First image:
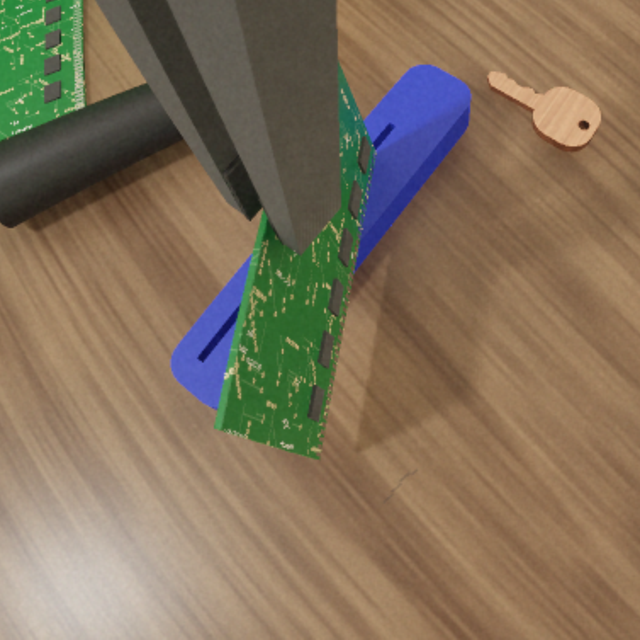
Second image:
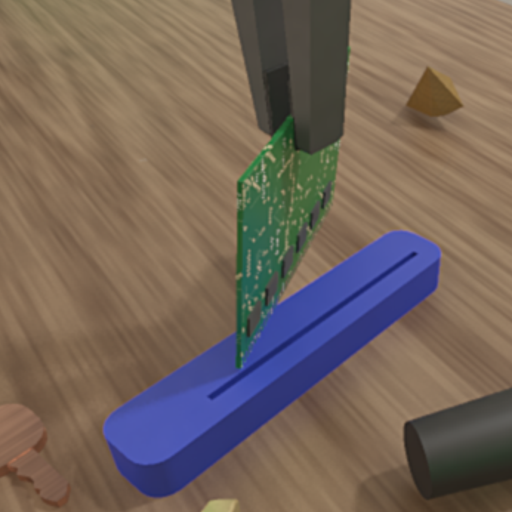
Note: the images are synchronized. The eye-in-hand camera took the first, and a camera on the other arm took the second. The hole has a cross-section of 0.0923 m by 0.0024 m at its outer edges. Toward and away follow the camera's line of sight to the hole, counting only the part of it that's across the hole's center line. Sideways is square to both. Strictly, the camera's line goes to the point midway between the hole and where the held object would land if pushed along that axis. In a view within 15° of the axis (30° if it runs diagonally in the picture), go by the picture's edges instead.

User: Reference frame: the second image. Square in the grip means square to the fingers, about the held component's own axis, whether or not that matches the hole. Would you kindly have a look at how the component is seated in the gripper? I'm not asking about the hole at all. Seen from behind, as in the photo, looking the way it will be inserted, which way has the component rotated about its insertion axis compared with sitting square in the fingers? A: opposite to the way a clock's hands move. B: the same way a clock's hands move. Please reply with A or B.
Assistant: A
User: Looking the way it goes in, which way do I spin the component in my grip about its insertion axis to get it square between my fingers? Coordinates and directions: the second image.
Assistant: Clockwise
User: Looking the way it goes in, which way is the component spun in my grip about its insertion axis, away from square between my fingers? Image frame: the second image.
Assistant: Counterclockwise
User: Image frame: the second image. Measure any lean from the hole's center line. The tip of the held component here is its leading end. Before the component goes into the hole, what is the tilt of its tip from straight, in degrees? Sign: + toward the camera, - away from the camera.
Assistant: -2°
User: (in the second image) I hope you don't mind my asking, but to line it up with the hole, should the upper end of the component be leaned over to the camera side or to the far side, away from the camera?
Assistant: Far side
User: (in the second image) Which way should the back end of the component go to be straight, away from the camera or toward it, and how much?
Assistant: Away from the camera, 2 degrees.
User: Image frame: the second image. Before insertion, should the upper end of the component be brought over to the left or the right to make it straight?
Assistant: left
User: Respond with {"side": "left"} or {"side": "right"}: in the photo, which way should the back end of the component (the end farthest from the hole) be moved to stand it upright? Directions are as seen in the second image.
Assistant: {"side": "left"}
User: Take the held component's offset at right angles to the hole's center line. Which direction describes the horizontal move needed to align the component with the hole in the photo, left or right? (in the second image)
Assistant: Right
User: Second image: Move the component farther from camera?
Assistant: No
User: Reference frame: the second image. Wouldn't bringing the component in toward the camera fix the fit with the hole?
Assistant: Yes
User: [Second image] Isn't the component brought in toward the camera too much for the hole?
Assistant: No
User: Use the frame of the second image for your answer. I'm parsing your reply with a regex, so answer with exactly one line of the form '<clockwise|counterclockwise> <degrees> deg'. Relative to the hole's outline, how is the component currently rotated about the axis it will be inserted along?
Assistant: counterclockwise 27 deg
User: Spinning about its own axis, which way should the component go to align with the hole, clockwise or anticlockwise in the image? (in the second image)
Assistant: It should go clockwise.
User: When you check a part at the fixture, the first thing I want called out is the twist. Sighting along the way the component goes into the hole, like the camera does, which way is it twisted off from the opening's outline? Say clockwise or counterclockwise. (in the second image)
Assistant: counterclockwise
